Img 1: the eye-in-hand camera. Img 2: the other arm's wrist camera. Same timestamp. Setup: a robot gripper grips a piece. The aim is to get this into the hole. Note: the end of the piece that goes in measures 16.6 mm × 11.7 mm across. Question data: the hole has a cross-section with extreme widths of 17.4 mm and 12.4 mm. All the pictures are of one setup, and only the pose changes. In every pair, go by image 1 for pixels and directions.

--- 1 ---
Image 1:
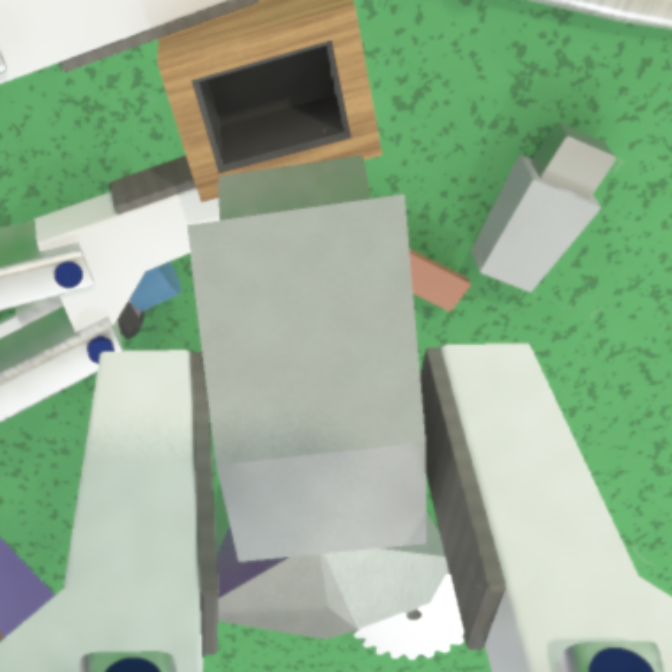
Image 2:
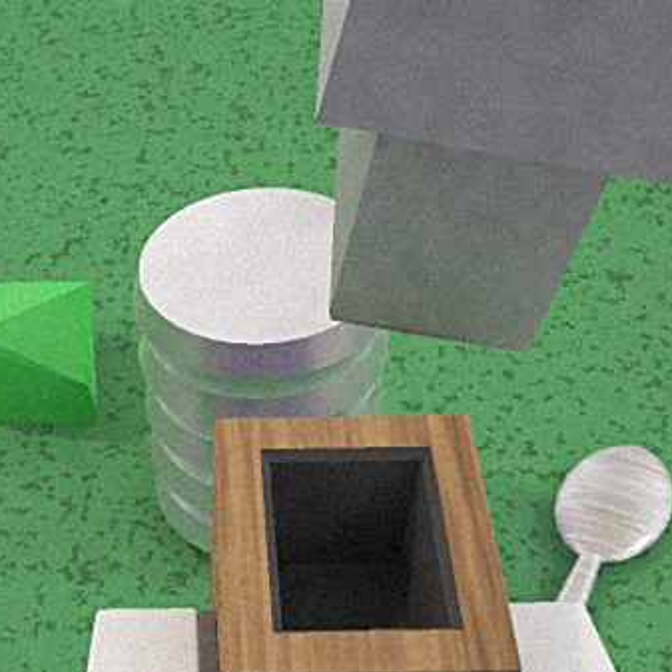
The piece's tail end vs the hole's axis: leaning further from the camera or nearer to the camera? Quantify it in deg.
7.5 degrees further

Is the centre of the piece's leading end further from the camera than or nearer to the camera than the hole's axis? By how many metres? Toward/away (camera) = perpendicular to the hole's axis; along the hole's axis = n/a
0.001 m further

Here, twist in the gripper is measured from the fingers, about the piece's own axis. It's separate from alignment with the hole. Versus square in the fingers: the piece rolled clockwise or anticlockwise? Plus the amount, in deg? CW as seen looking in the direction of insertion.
9.6 degrees anticlockwise

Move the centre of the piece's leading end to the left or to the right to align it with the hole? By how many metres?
0.001 m left
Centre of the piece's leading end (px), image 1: [294, 205]
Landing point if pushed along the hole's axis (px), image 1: [282, 117]

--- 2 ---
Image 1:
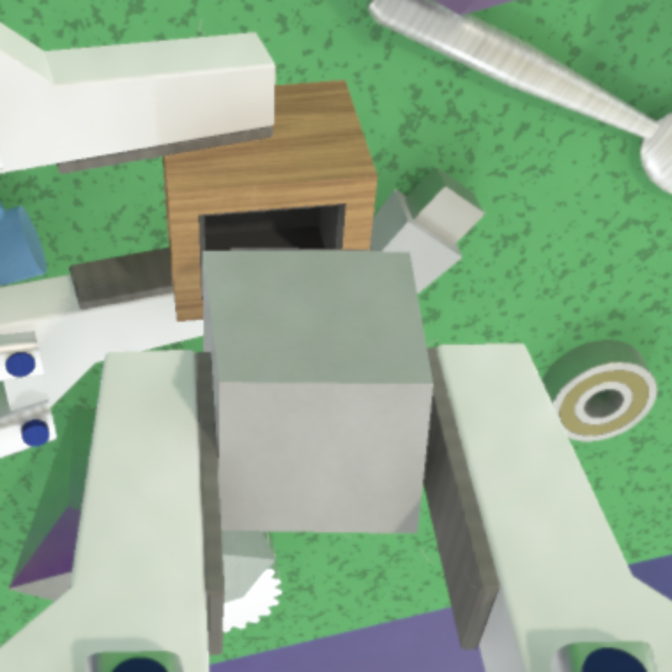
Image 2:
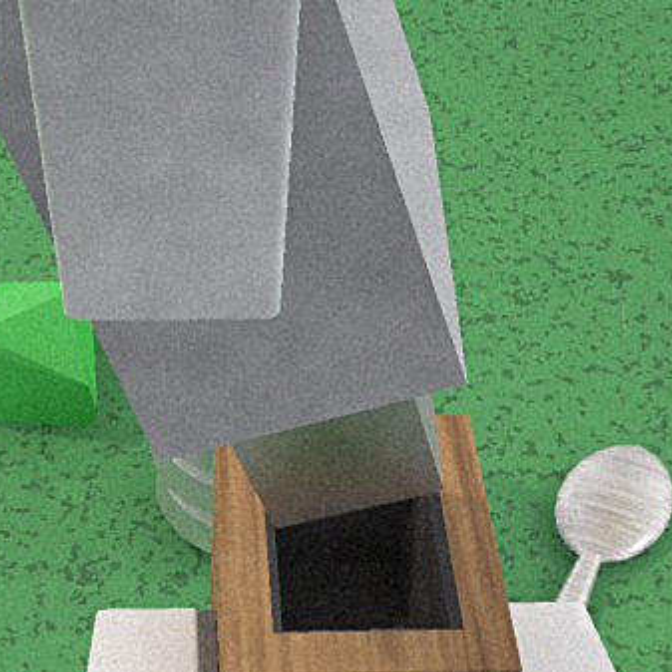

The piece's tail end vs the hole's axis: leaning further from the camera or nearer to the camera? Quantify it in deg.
21.8 degrees nearer

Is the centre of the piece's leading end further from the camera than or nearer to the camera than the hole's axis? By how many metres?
0.001 m nearer

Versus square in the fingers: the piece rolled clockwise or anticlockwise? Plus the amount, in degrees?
0.2 degrees clockwise

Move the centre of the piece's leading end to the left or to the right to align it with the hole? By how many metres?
0.002 m left
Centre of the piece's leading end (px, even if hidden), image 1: [296, 292]
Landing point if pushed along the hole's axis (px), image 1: [286, 244]

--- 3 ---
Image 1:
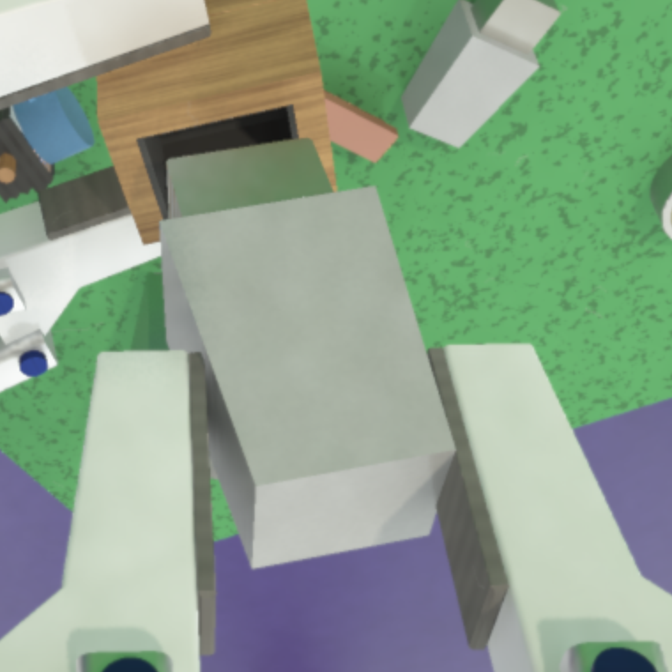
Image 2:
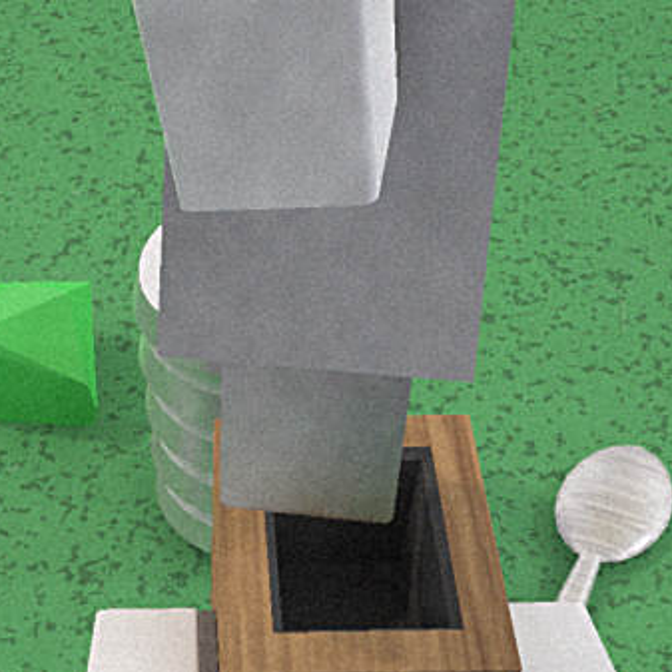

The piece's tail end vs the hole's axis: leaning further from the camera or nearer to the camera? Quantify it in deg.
1.4 degrees nearer

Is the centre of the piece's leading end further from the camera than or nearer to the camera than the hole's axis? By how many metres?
0.004 m nearer

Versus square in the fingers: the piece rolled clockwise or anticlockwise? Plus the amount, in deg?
1.5 degrees anticlockwise

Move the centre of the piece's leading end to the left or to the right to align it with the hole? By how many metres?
0.001 m left
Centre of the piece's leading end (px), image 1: [237, 186]
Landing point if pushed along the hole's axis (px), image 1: [231, 141]

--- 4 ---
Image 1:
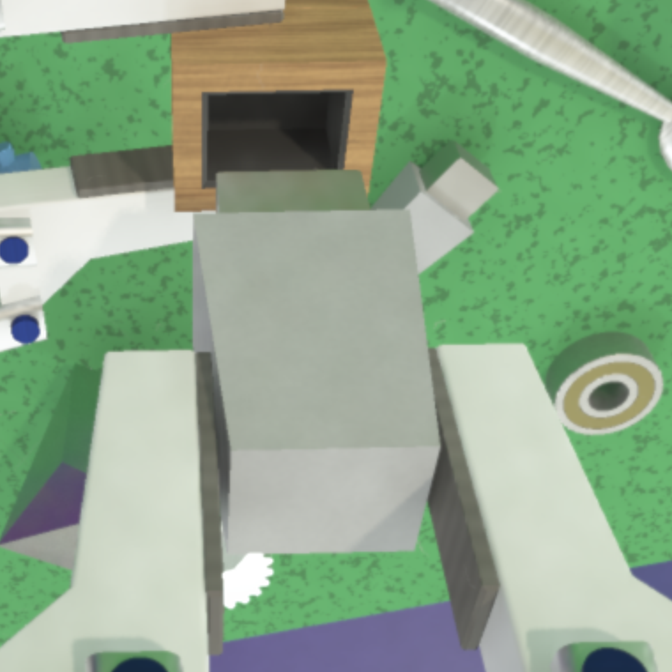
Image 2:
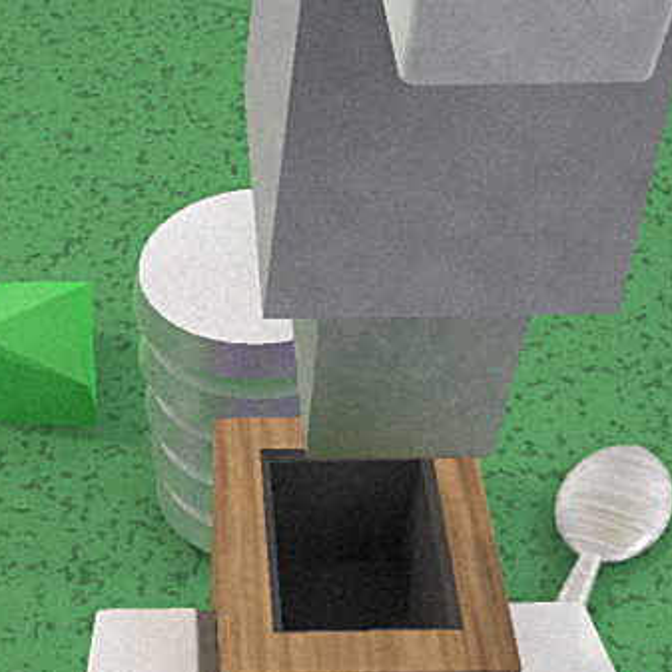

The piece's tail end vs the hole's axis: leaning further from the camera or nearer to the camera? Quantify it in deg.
0.0 degrees

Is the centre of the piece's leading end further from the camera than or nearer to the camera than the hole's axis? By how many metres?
0.000 m

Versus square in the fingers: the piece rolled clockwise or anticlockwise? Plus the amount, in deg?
0.0 degrees

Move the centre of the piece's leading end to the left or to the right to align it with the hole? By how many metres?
0.000 m
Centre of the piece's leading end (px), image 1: [284, 211]
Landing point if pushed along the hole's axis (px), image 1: [274, 140]
